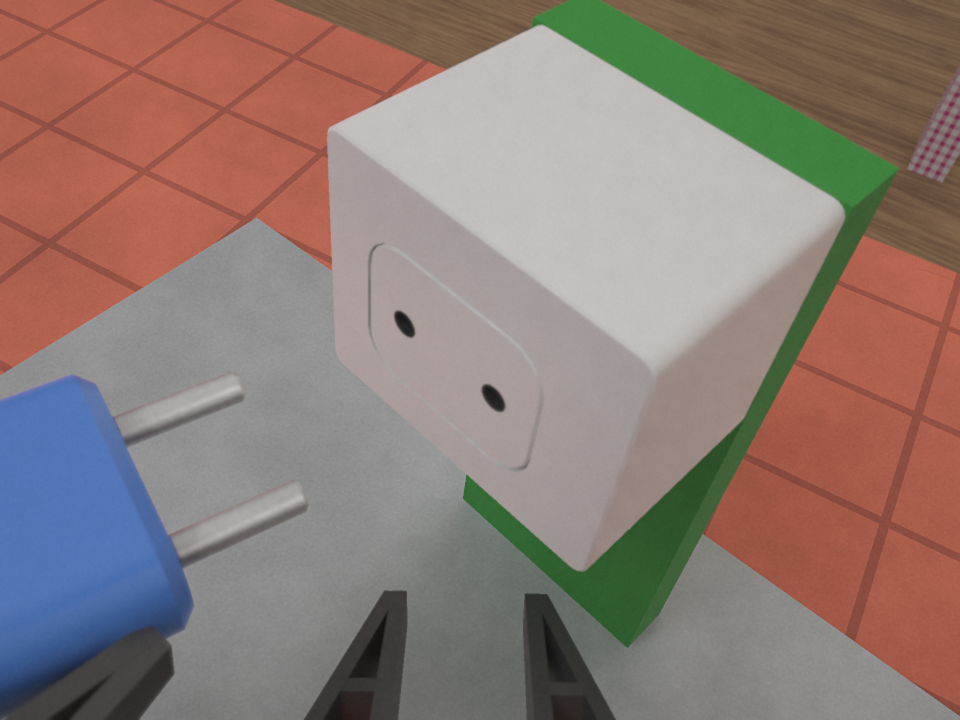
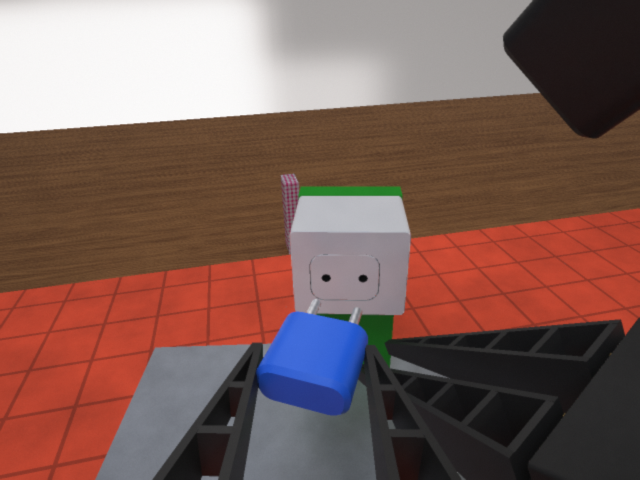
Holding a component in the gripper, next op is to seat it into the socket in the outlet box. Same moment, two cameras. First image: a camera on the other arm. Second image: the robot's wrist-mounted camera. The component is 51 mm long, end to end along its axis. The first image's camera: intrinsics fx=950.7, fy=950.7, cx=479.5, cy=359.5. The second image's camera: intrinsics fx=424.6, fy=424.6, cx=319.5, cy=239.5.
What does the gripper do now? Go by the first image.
Tilt the component's tail end 11° toward the bottom of the picture and 6° nearer to the camera, pivoting on its leading end. Twist it 3° anticlockwise, as seen from its tail end. Shift the component 5 mm toward the bottom of the picture and 3 mm further from the camera. Then guide it straight in.
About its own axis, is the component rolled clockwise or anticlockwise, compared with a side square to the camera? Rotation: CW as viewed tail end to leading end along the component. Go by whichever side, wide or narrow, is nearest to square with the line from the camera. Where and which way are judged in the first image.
anticlockwise
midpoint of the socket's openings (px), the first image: (447, 360)
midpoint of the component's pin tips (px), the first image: (270, 437)
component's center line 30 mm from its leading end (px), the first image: (32, 537)
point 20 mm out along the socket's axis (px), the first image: (344, 433)
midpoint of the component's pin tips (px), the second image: (337, 306)
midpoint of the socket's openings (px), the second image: (344, 278)
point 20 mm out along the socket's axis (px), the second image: (343, 302)
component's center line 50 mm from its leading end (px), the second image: (301, 392)
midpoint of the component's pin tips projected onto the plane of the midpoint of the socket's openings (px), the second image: (338, 269)
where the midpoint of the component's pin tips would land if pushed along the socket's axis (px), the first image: (436, 325)
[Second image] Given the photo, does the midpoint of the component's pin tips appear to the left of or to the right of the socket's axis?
left
